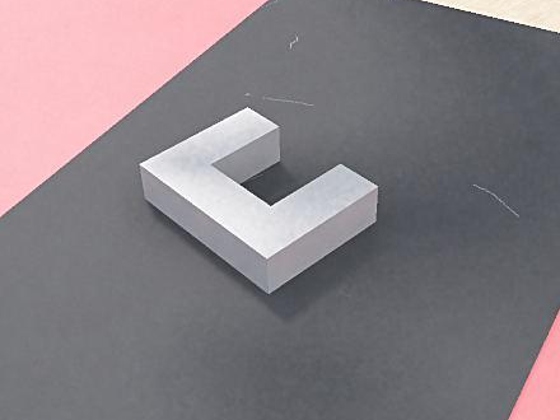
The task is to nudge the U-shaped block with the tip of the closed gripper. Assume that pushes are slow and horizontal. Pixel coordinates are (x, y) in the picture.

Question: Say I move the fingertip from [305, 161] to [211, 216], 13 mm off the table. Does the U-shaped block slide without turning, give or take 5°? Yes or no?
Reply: Yes
